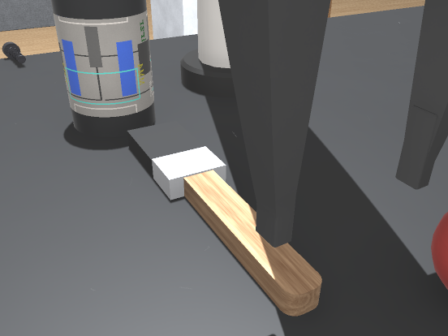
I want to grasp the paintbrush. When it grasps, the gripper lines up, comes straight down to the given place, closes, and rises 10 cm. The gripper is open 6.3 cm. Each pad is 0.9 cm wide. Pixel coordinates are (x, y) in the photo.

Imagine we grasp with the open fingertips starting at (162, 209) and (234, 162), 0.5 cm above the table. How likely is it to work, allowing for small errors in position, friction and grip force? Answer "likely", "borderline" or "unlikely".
likely
